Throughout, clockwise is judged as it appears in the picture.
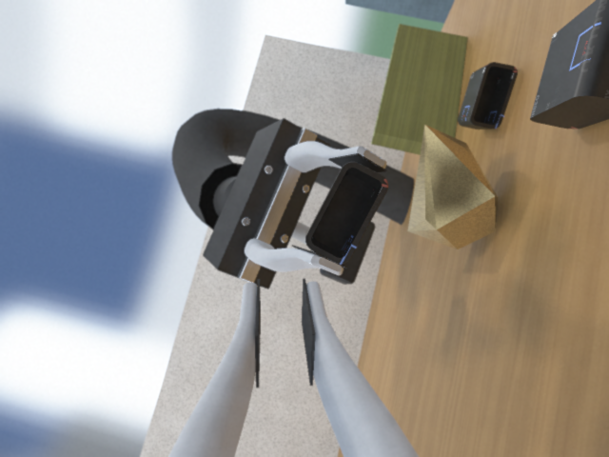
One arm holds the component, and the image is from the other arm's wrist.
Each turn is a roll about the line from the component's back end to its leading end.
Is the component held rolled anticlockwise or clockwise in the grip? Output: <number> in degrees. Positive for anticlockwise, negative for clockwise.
-5.3
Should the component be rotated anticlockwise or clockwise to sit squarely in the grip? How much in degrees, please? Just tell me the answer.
anticlockwise, 5.3°
